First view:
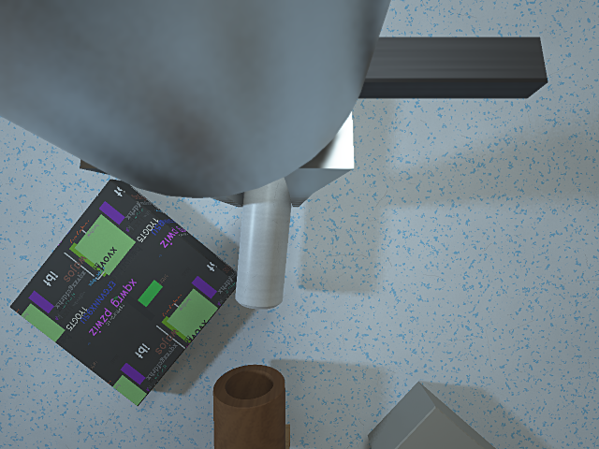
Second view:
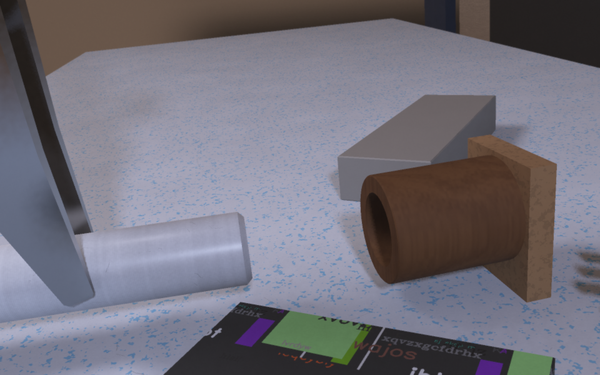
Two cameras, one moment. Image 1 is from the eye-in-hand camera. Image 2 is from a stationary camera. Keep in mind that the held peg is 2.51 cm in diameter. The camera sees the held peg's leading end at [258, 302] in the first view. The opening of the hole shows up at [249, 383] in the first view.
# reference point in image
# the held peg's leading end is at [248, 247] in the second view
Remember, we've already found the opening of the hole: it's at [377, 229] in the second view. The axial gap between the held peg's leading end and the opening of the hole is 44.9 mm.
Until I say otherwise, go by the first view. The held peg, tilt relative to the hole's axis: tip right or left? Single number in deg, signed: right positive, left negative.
-5

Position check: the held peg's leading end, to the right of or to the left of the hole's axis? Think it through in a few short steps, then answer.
Tip at [258, 302], hole at [249, 383]
Gap along the axis ≈ 44.9 mm
Pushed straight in, it lands at [259, 383]
Its miss has a component of 9.8 px right
Scale that way ≈ 1.87 px/mm
Offset = 9.8 / 1.87 = 5.2 mm
Answer: Right
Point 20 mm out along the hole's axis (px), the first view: [249, 347]
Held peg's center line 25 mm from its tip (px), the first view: [263, 255]
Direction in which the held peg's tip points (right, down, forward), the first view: [-0.09, 0.99, 0.05]
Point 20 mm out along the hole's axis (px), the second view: [322, 240]
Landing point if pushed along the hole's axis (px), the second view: [372, 224]

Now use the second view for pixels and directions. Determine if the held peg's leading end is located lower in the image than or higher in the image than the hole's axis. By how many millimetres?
Higher, 2.2 mm

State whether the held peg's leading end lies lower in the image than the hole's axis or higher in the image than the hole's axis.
Higher
